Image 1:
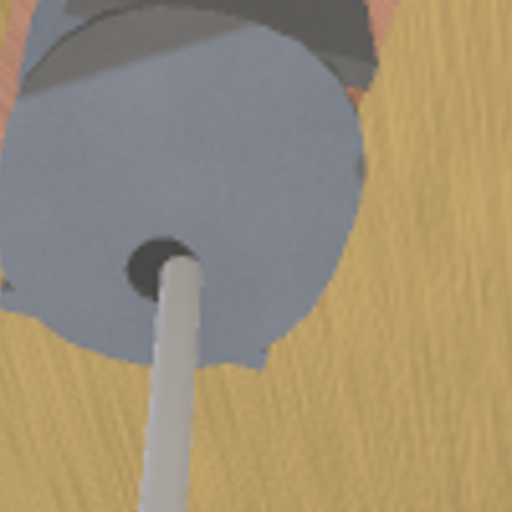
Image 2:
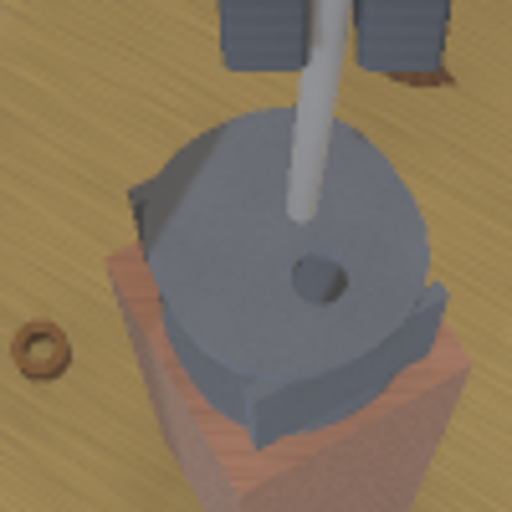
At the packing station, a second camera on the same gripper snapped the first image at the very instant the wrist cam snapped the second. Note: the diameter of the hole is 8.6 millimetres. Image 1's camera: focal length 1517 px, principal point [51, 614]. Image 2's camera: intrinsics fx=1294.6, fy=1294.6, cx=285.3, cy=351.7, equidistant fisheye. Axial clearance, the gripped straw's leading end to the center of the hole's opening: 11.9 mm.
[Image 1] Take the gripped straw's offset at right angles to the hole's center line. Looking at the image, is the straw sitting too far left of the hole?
No
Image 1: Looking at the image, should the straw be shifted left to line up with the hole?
Yes
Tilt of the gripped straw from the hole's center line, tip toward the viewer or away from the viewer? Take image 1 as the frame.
toward
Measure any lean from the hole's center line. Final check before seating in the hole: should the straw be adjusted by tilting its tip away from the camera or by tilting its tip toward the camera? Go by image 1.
It should be adjusted by tilting its tip 5° away from the camera.
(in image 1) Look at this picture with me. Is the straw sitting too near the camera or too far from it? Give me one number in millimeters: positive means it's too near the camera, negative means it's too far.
+6 mm
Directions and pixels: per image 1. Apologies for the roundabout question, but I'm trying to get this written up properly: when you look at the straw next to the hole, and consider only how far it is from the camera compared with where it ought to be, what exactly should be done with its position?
Move it farther from the camera
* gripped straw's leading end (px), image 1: [181, 273]
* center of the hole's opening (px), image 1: [162, 270]
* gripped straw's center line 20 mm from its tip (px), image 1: [172, 388]
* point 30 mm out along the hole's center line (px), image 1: [155, 415]
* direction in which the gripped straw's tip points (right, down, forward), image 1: [0.10, -0.74, 0.67]
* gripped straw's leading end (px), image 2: [301, 208]
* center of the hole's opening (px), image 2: [319, 278]
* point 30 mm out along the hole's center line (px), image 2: [325, 191]
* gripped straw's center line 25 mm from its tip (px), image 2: [311, 138]
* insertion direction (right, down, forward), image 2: [0.00, 0.33, 0.95]
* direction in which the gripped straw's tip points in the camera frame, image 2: [-0.04, 0.25, 0.97]
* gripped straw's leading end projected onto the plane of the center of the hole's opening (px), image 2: [300, 241]
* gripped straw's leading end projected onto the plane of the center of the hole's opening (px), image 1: [183, 221]
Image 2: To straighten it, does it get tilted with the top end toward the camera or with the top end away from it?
Top away
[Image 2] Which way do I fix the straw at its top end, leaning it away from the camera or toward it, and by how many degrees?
Away from the camera, 4°
